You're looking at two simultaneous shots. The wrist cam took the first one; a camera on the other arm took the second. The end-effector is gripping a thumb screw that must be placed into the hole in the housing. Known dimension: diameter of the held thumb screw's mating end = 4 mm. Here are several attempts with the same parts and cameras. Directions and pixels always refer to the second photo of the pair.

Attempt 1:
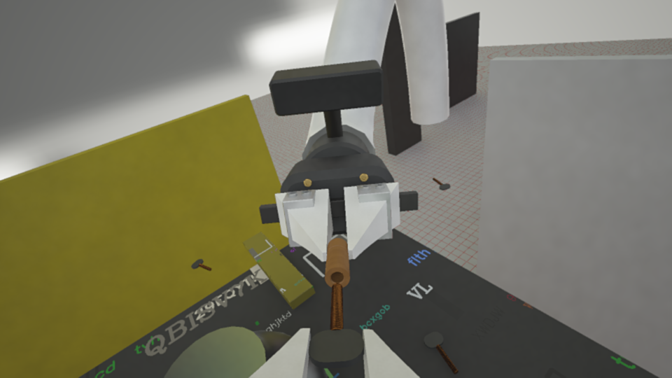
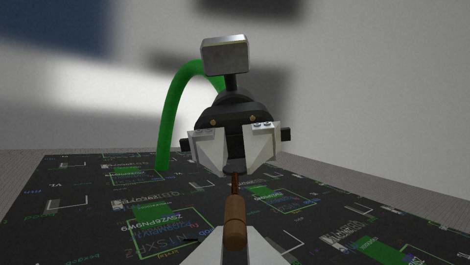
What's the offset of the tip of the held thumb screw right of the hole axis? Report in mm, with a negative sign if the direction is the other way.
0.0

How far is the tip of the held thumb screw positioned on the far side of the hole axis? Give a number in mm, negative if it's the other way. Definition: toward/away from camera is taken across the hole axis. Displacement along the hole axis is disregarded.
0.0

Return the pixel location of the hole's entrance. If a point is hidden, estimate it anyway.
(235, 202)

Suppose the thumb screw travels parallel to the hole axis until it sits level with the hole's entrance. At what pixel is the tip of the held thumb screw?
(235, 202)

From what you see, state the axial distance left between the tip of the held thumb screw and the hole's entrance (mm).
5.5

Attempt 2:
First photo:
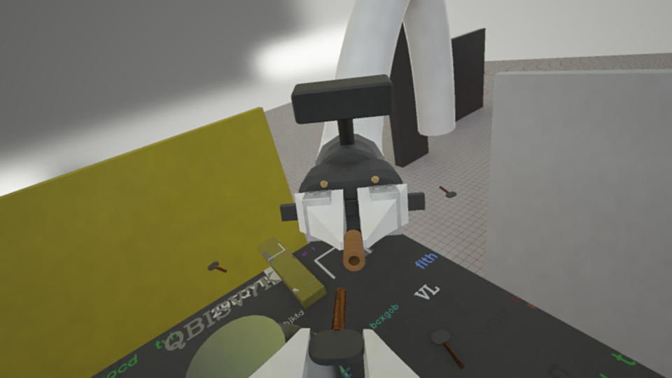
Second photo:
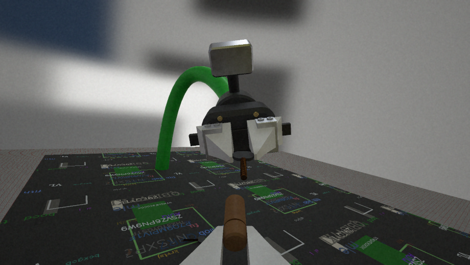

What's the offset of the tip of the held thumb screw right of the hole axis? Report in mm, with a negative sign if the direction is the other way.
5.2

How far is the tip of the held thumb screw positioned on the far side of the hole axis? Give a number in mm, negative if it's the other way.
-0.2

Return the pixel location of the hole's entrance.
(235, 202)

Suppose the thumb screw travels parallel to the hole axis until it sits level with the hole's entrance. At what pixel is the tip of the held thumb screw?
(245, 201)

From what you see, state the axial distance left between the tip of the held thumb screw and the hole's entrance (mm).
22.0
